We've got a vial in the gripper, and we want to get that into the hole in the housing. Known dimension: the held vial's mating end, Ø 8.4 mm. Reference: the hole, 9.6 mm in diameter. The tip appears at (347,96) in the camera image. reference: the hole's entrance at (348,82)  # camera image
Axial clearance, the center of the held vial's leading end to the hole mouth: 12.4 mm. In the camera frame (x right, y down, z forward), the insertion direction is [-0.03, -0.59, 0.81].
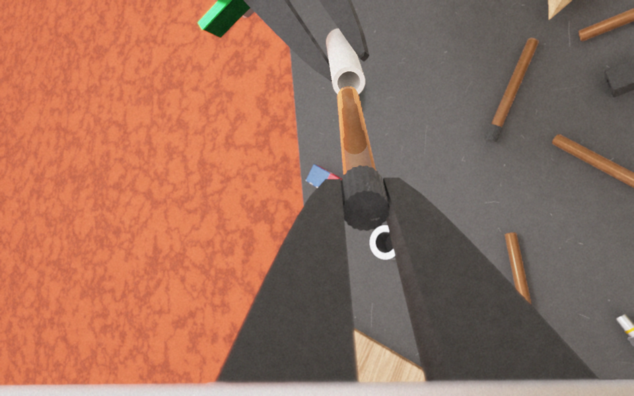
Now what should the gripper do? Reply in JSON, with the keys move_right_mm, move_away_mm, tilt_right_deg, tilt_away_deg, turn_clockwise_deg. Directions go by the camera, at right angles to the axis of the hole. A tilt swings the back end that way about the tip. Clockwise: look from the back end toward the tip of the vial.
{"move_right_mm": 1.7, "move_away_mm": -0.4, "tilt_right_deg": 1, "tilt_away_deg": 6, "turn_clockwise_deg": 0}
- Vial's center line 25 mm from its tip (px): (351,118)
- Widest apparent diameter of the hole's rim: 23 px
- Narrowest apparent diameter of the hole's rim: 22 px
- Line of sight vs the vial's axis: 17.2°
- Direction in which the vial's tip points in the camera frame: [0.02, -0.51, 0.86]
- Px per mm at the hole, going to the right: 2.4
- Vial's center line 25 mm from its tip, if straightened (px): (354,124)
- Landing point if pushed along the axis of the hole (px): (345,84)
